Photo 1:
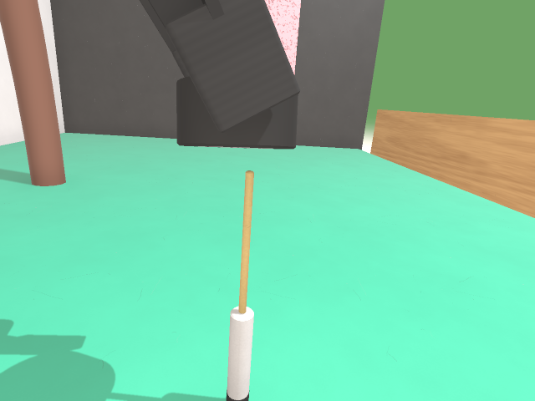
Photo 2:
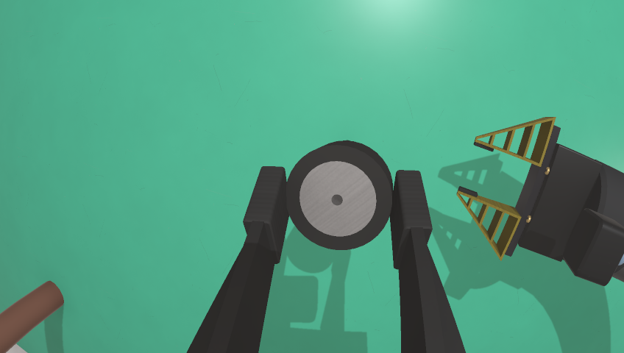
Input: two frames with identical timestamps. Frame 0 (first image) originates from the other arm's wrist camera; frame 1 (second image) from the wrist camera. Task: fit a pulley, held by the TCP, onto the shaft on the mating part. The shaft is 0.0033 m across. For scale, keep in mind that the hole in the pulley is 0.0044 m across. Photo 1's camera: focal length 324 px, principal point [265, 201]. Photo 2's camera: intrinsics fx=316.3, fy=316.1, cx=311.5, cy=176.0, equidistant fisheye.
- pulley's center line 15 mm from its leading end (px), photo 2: [339, 196]
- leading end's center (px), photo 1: [237, 147]
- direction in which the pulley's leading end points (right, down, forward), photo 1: [-0.03, 0.99, 0.15]
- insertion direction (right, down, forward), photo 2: [0.12, -0.20, 0.97]
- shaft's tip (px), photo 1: [249, 171]

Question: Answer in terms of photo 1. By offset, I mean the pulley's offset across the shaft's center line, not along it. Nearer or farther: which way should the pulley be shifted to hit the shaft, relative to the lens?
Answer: Farther
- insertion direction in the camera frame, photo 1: [-0.07, 0.95, 0.29]
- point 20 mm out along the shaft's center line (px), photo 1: [252, 115]
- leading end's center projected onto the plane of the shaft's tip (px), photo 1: [236, 170]
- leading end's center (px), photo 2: [345, 187]

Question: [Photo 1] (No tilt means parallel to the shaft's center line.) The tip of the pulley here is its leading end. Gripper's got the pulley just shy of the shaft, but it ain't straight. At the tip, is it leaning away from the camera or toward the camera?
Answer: Toward
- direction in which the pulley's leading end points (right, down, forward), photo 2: [0.26, -0.19, 0.95]
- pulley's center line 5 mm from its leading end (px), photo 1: [237, 133]

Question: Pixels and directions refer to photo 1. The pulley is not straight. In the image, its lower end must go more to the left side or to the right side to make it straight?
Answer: left

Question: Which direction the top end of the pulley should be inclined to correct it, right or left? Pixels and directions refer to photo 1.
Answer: It should be inclined to the right.
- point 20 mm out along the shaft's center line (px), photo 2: [345, 182]
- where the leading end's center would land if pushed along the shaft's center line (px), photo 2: [345, 183]
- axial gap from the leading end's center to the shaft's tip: 8.6 mm
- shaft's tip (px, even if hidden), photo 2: [346, 172]
